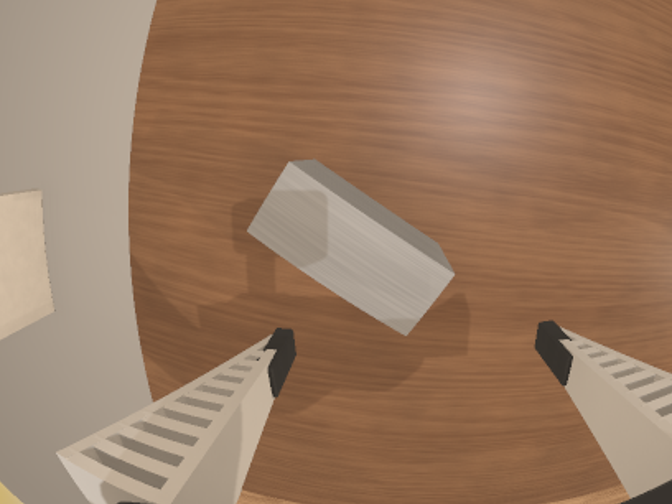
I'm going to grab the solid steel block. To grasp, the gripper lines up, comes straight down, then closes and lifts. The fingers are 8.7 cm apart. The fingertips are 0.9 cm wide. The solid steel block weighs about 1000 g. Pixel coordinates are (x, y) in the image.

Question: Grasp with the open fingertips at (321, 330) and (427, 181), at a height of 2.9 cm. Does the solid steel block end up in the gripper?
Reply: Yes
